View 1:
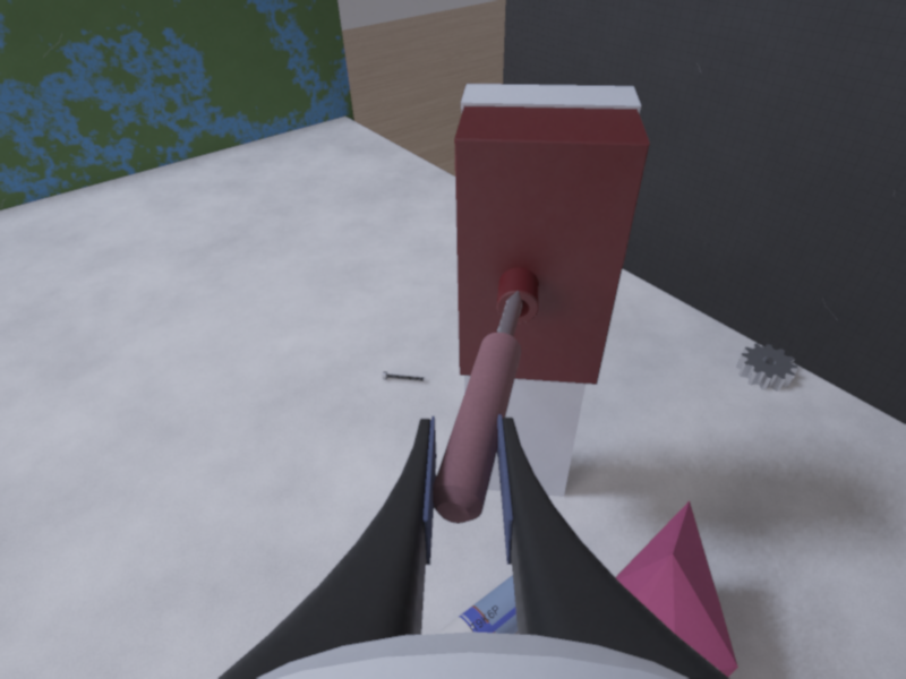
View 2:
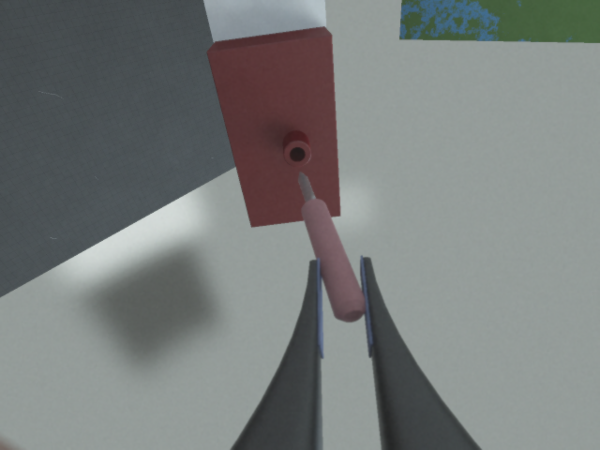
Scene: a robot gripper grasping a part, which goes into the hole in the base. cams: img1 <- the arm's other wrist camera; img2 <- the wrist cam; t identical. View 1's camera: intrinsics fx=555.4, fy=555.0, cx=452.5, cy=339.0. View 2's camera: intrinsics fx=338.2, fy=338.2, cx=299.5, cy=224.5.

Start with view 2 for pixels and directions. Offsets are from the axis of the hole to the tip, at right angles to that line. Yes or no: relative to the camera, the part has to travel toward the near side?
Yes

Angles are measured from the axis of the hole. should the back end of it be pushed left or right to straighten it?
left

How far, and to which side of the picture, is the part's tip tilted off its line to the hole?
7.1° to the left

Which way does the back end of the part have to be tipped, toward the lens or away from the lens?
Toward the lens

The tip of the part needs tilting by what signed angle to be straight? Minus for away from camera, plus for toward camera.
-5.0°
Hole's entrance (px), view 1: (517, 308)
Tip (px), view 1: (517, 291)
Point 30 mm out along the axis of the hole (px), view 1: (513, 383)
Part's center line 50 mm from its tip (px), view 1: (481, 415)
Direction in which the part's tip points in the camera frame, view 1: [0.24, -0.58, 0.78]
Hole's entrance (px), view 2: (297, 154)
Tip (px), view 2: (300, 171)
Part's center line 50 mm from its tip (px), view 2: (329, 252)
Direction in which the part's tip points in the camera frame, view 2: [-0.19, -0.65, 0.74]
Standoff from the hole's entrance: 1.9 mm
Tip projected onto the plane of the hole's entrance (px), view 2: (299, 169)
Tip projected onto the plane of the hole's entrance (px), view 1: (518, 287)
